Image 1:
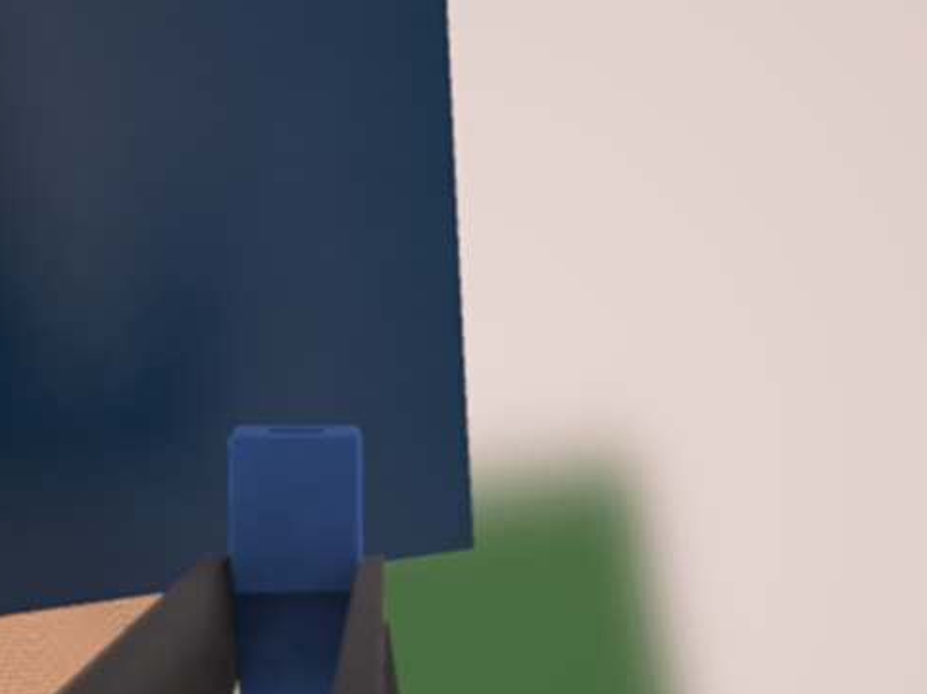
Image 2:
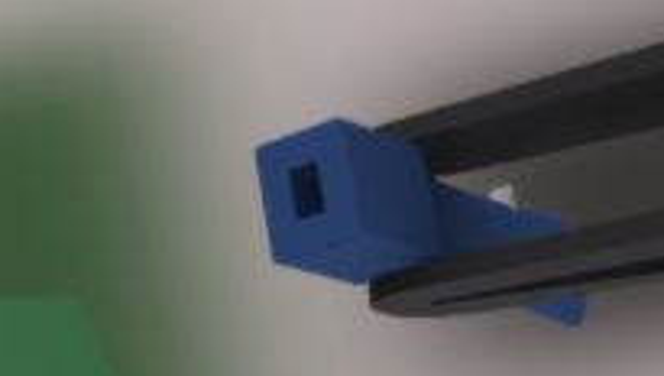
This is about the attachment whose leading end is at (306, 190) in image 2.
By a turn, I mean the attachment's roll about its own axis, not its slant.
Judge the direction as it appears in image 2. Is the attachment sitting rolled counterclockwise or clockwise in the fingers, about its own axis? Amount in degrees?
Counterclockwise, 4.5°
